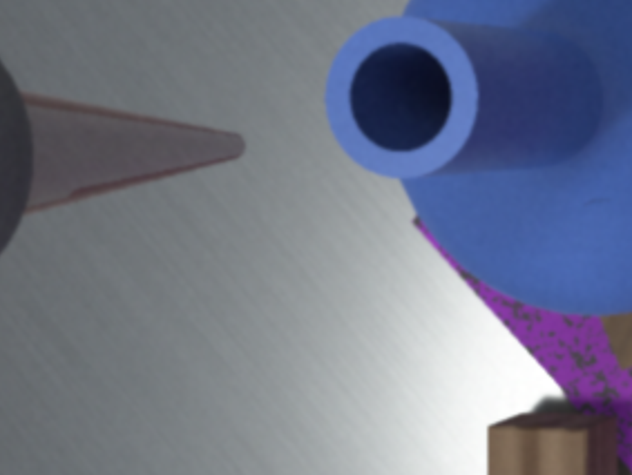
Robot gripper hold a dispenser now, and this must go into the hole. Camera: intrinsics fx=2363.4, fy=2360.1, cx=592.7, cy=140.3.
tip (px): (233, 145)
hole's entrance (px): (400, 97)
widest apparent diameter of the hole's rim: 109 px
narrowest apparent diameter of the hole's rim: 102 px
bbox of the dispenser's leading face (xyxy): [220, 132, 245, 159]
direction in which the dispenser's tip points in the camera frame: [0.28, -0.01, 0.96]
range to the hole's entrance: 26.2 cm
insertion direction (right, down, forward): [0.28, -0.01, 0.96]
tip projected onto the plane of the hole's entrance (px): (469, 138)
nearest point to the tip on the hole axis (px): (146, 93)
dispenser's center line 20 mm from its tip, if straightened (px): (121, 149)

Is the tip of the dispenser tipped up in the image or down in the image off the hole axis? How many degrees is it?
0.0°

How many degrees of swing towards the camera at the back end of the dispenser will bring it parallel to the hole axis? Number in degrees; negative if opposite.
0.0

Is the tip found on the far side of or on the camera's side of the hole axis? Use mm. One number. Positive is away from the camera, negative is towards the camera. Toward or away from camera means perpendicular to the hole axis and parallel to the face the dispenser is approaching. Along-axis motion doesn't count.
-8.1

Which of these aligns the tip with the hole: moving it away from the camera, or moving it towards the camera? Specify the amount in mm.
8.1 mm away
